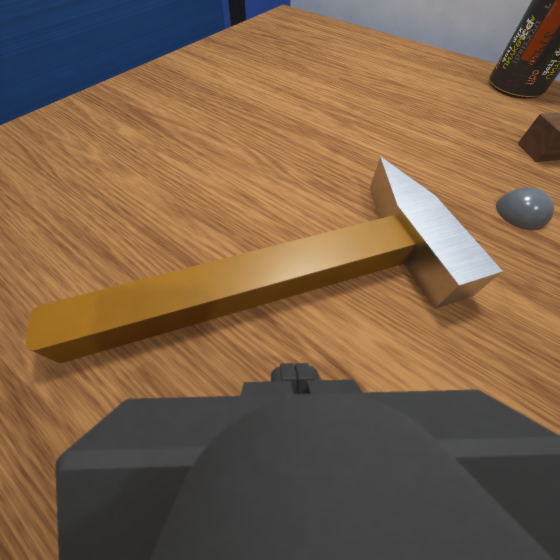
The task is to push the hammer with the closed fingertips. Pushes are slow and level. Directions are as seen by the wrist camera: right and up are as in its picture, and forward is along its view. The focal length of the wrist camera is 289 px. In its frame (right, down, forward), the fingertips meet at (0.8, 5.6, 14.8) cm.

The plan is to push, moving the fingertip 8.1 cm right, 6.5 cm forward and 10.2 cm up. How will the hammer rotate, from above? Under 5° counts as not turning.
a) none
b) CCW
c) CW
c
